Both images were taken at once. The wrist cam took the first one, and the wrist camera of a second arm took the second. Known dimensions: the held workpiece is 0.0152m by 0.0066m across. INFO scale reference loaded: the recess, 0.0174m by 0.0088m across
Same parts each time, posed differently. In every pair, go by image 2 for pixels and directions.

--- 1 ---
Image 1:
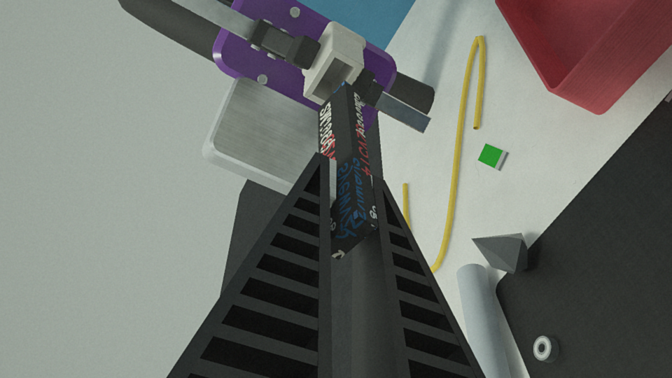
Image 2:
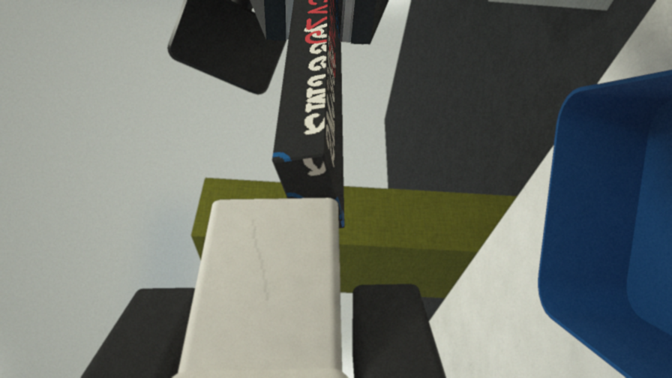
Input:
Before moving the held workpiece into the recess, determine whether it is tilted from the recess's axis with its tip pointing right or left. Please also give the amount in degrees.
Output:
left, 1°
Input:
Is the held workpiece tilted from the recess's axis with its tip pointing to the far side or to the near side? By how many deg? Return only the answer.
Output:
near side, 2°
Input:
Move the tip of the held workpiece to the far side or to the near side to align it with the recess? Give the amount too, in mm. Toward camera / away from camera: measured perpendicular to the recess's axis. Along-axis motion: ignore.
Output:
far side, 2.8 mm
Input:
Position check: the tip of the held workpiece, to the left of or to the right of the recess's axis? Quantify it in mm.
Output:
right, 3.3 mm
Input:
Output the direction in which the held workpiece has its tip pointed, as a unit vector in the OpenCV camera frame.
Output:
[0.00, 0.74, -0.67]

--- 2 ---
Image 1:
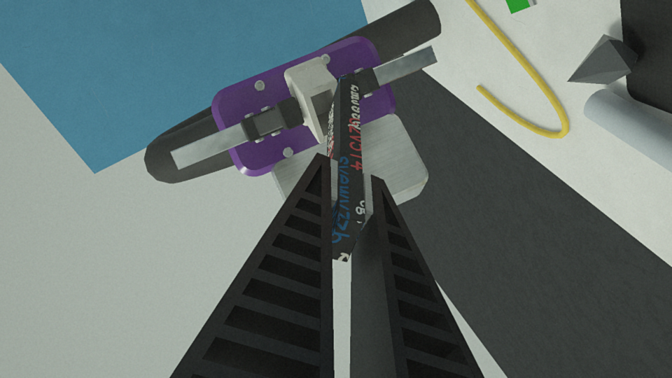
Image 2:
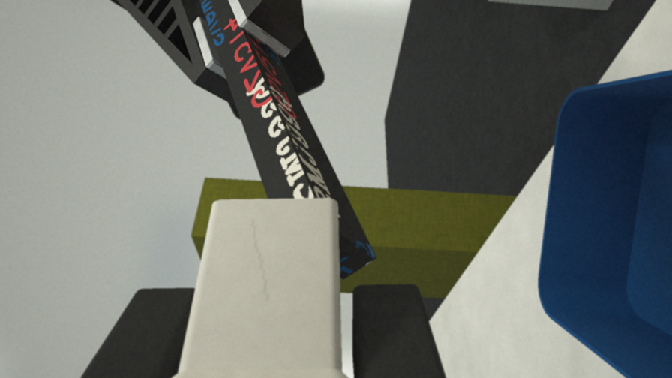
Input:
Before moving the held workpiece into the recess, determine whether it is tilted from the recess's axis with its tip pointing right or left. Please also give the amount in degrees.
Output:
right, 19°
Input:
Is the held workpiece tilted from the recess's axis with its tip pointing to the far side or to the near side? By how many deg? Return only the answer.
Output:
0°
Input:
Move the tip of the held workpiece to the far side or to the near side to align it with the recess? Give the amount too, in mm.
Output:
near side, 4.7 mm
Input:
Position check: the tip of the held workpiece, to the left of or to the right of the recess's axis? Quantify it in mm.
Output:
right, 7.0 mm
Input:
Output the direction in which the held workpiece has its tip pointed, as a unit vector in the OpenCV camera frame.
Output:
[0.34, 0.73, -0.59]

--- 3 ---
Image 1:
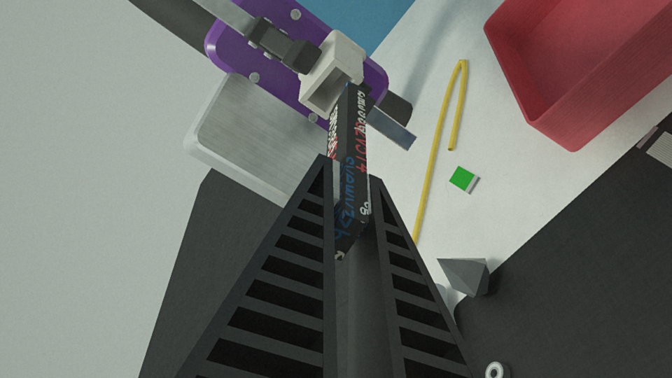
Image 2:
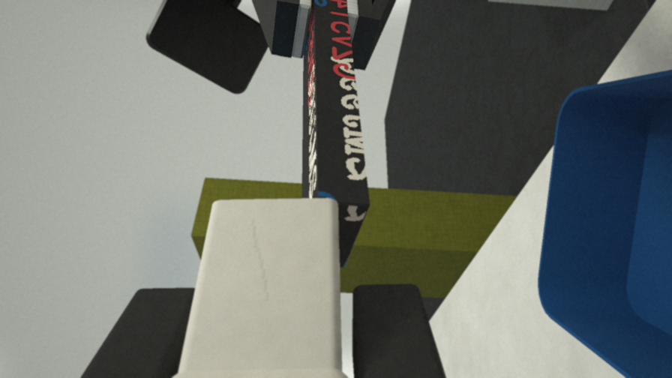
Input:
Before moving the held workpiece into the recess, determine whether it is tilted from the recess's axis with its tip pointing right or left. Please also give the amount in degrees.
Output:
right, 1°
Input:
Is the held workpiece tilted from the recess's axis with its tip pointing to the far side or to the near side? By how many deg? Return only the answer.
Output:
near side, 1°
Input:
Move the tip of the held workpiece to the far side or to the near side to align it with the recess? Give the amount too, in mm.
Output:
near side, 1.1 mm
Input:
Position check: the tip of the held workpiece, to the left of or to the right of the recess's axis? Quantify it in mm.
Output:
right, 6.5 mm
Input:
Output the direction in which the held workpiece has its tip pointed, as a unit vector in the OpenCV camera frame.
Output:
[0.04, 0.76, -0.65]

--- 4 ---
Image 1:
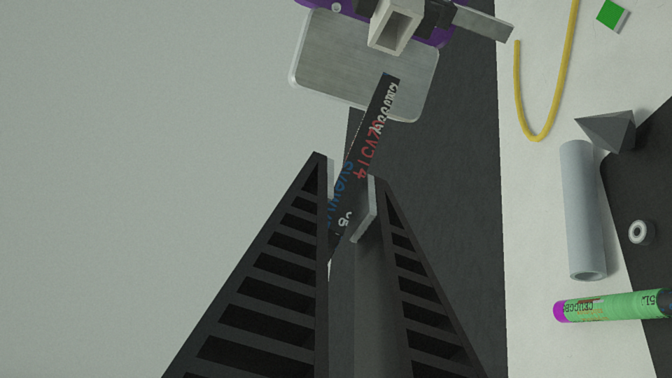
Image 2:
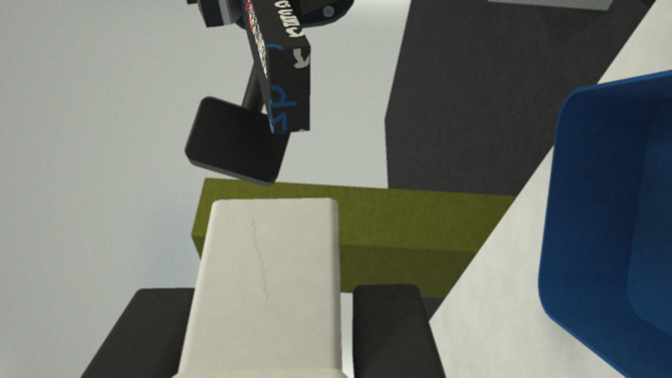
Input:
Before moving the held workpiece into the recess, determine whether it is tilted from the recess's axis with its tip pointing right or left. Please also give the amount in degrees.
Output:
right, 12°
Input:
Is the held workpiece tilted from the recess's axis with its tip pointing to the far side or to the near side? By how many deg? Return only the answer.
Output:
near side, 11°
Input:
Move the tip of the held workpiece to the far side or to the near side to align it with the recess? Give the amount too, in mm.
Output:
far side, 4.3 mm
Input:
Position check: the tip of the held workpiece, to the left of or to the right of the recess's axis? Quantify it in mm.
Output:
left, 0.7 mm
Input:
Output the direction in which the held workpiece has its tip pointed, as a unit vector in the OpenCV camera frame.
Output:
[0.24, 0.63, -0.74]

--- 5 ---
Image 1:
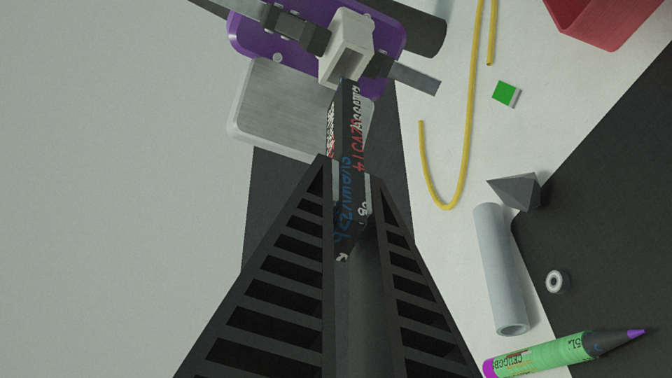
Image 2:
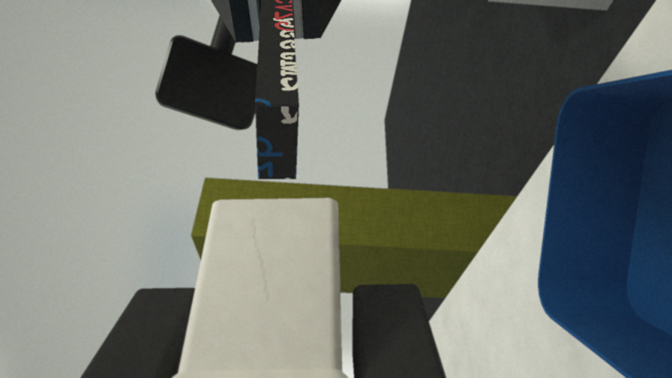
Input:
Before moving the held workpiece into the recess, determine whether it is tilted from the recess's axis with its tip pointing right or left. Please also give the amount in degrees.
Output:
right, 4°
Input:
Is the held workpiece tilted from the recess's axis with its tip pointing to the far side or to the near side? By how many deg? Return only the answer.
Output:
near side, 7°
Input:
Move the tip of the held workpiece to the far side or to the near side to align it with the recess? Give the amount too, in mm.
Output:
near side, 1.4 mm
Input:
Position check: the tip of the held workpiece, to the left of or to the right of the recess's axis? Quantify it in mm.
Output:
left, 2.2 mm
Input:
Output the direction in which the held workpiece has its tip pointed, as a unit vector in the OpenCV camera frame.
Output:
[0.10, 0.68, -0.72]
